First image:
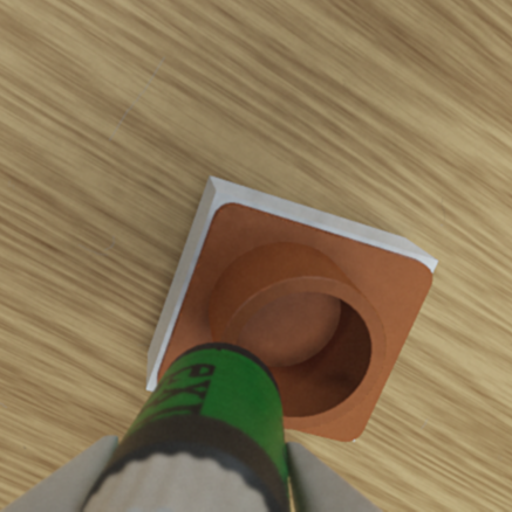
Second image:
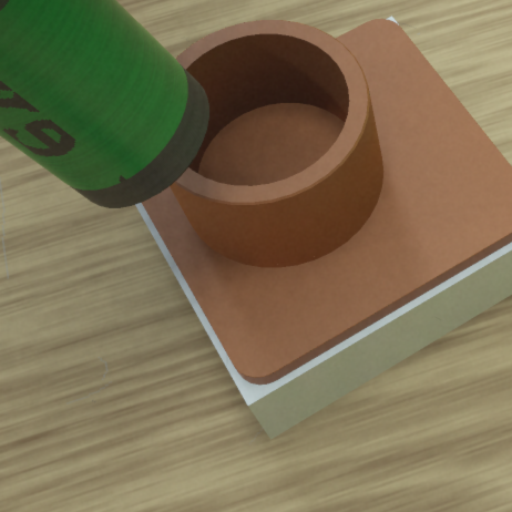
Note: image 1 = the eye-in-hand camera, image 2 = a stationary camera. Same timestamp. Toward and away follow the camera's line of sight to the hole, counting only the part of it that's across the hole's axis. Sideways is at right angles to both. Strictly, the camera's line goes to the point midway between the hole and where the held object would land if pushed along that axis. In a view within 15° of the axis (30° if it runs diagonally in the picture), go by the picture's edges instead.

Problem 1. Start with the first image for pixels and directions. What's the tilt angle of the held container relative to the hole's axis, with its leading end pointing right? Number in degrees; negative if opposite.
+6
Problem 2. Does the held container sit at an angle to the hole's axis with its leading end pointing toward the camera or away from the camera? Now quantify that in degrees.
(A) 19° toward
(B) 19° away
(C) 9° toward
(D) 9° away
B
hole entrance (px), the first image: [303, 356]
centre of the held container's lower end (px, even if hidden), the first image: [219, 401]
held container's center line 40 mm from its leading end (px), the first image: [197, 492]
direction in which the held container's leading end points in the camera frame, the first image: [0.12, 0.04, 0.99]
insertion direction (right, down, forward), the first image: [-0.08, -0.24, 0.97]
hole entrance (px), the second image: [257, 106]
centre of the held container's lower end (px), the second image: [148, 144]
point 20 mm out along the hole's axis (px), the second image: [234, 44]
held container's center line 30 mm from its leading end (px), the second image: [31, 44]
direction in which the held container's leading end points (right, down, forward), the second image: [0.39, 0.45, 0.80]
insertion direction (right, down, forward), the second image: [0.05, 0.47, 0.88]
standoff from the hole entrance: 16 mm
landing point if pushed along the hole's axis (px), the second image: [173, 190]
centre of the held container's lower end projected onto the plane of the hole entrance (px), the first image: [212, 363]
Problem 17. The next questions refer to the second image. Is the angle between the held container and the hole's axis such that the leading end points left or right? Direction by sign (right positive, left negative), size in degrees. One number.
+17
